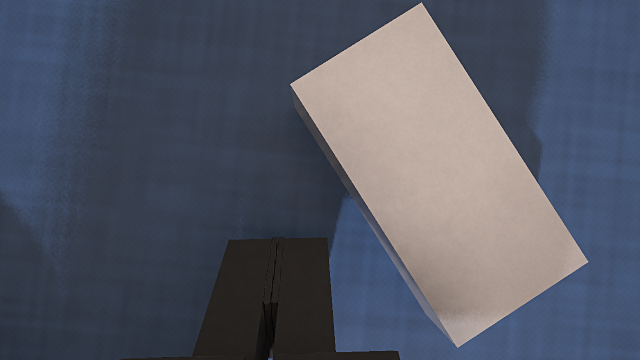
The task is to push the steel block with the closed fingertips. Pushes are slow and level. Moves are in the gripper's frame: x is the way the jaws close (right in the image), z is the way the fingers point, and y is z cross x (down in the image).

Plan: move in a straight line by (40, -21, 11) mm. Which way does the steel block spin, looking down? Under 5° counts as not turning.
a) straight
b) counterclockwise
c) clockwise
a
